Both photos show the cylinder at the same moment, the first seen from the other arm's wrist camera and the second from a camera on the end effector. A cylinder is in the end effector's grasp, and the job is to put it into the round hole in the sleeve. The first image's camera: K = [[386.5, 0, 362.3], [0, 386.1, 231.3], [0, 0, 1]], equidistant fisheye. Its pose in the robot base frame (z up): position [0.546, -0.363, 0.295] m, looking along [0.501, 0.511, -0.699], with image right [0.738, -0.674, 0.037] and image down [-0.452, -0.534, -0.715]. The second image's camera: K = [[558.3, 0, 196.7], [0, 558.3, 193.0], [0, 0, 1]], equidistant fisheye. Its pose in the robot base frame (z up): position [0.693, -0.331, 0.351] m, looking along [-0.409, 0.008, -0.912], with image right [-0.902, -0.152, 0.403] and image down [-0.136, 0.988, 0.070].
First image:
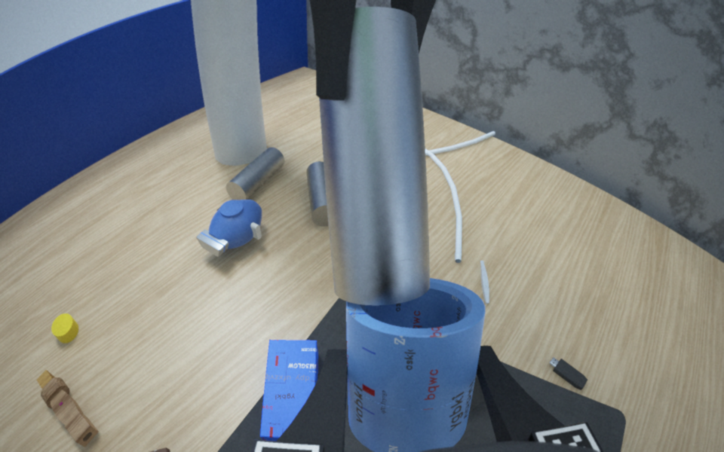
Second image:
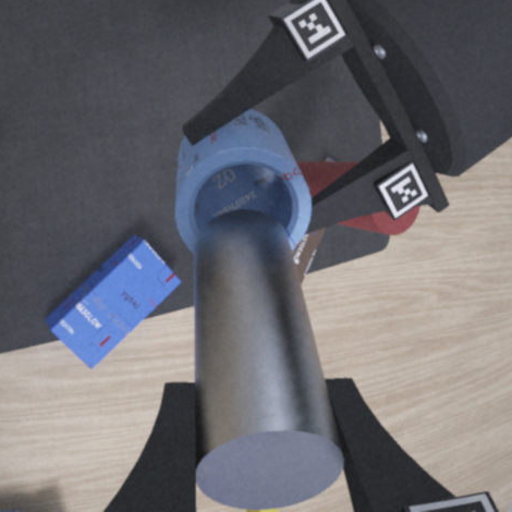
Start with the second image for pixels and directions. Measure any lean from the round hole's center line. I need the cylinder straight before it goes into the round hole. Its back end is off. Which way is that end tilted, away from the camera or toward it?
Away from the camera.

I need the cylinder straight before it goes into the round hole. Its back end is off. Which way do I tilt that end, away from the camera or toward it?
Toward the camera.
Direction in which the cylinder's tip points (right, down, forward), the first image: [0.07, 0.98, 0.21]
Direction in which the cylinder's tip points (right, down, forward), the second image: [-0.01, -0.47, 0.88]
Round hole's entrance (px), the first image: (416, 301)
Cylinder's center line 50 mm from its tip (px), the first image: (372, 128)
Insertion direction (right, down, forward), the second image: [-0.01, -0.40, 0.92]
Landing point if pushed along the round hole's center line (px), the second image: (241, 247)
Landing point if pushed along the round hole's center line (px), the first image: (381, 292)
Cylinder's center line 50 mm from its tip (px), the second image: (256, 363)

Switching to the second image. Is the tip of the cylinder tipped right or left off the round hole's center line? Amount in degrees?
Right, 1.0°
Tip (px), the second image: (242, 251)

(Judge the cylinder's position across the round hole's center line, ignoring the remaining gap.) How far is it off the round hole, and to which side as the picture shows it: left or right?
2.7 mm to the left

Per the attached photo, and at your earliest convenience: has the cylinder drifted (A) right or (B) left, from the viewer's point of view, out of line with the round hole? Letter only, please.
B
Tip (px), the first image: (382, 286)
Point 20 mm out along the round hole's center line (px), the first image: (419, 239)

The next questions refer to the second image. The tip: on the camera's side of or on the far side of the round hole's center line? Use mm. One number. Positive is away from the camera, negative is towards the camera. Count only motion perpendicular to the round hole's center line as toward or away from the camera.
+12.2

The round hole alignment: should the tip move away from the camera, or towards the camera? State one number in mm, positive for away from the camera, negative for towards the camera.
-12.2
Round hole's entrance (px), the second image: (244, 213)
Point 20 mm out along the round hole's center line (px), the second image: (250, 243)
